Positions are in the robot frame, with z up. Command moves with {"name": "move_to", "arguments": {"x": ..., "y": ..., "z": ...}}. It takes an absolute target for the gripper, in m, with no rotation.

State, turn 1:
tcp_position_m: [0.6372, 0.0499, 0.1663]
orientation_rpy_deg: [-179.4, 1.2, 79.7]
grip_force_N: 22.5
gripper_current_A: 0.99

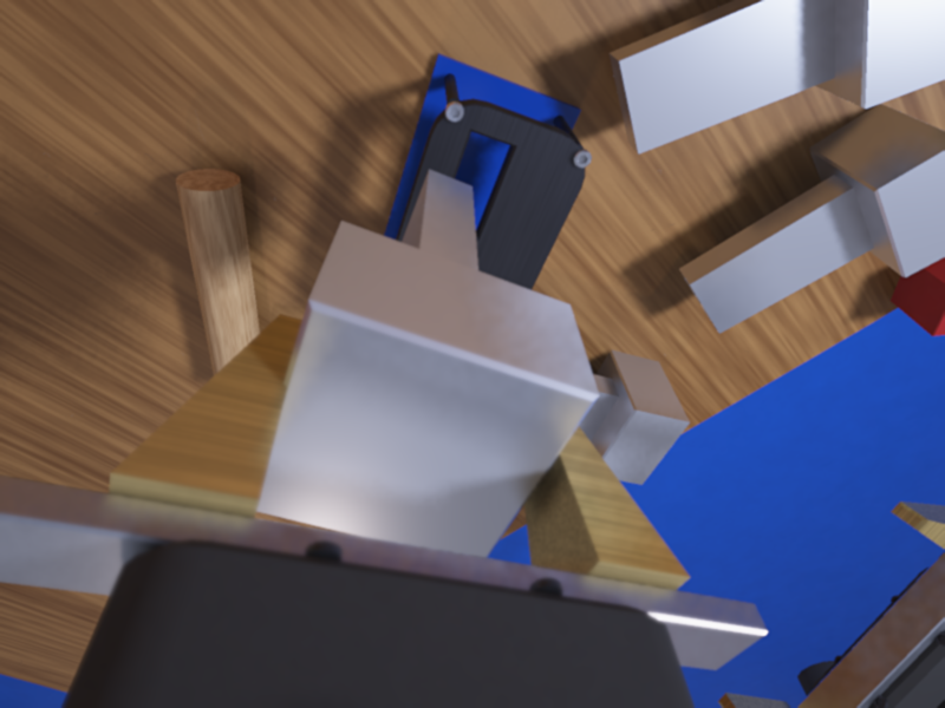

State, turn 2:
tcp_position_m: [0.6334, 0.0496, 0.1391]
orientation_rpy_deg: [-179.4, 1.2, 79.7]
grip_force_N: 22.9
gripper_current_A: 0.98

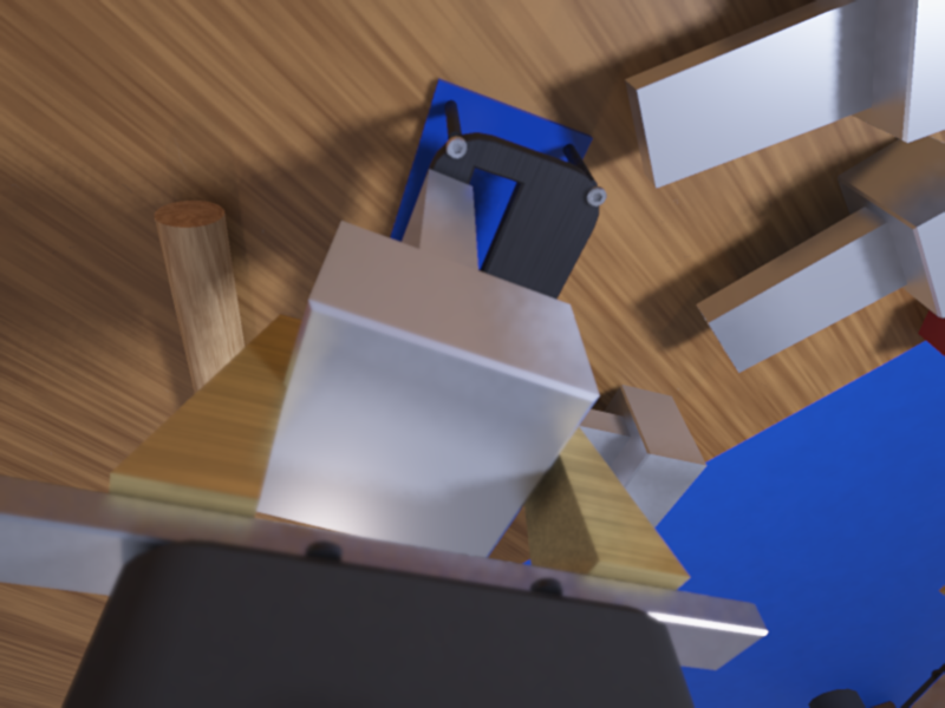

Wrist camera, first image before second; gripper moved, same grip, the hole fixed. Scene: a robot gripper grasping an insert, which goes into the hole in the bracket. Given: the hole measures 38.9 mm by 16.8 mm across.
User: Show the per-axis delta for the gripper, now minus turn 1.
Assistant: [-0.0038, -0.0003, -0.0272]

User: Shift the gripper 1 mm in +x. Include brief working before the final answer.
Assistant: Now at [0.6334, 0.0496, 0.1391]
Move by [0.0010, 0.0000, 0.0000]
x: 0.6334 + 0.0010 = 0.6344
y: 0.0496 + 0.0000 = 0.0496
z: 0.1391 + 0.0000 = 0.1391
Answer: {"name": "move_to", "arguments": {"x": 0.6344, "y": 0.0496, "z": 0.1391}}
